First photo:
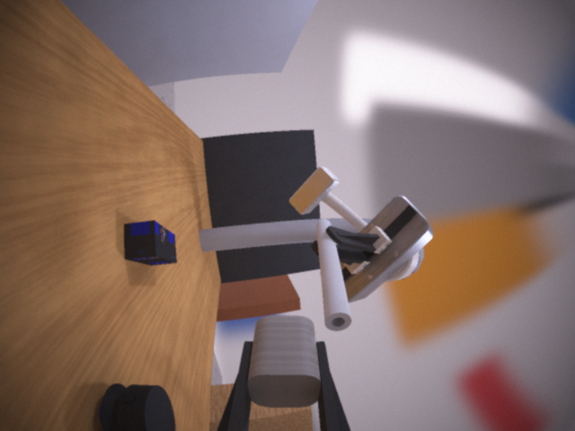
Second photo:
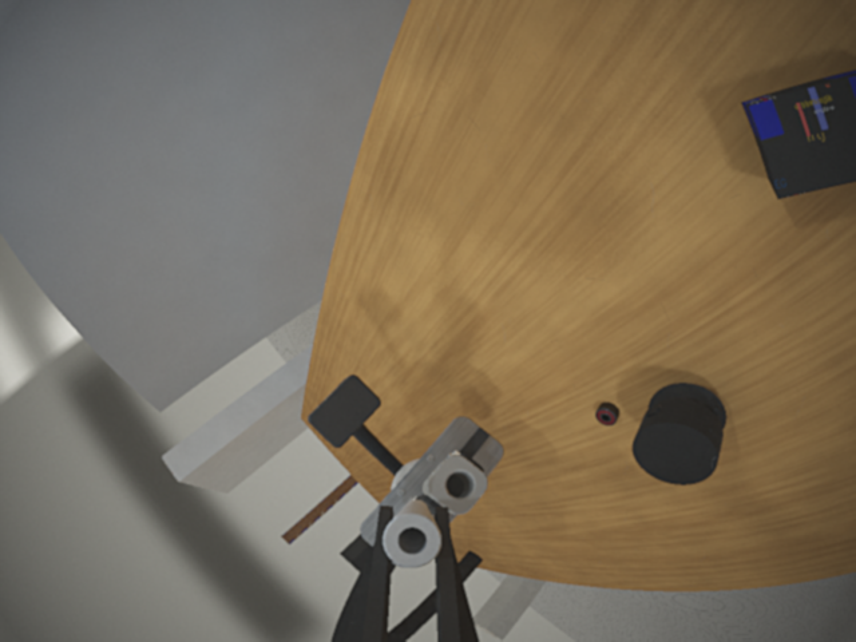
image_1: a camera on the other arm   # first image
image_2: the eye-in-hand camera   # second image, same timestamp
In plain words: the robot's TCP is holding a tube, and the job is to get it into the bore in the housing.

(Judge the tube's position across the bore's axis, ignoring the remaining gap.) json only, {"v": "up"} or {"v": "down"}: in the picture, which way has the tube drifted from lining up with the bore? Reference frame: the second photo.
{"v": "down"}
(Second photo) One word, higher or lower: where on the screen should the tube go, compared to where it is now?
higher
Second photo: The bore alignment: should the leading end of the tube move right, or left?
right
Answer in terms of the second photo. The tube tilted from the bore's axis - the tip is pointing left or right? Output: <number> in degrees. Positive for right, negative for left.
3
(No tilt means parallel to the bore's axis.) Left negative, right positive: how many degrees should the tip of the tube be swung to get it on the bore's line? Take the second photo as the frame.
-3°
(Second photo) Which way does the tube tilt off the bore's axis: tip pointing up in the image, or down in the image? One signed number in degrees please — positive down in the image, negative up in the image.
-2
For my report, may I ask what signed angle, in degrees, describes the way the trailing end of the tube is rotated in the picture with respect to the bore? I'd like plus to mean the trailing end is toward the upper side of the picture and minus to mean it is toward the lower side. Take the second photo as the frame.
-2°
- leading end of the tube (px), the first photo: (338, 322)
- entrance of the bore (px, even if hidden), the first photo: (283, 336)
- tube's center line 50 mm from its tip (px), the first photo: (329, 260)
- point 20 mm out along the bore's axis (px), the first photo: (284, 307)
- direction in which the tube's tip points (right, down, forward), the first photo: [-0.06, 0.37, -0.93]
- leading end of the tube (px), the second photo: (415, 511)
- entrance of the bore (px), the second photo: (460, 484)
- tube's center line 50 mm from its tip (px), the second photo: (414, 520)
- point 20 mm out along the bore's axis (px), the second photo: (468, 482)
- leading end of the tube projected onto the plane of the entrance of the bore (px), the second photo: (415, 511)
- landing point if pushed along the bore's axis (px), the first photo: (338, 323)
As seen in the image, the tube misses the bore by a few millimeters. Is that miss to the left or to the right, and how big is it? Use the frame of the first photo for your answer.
To the right, 24 mm
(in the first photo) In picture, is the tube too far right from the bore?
Yes
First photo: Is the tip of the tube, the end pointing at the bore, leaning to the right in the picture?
No
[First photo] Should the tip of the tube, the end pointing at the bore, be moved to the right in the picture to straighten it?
Yes
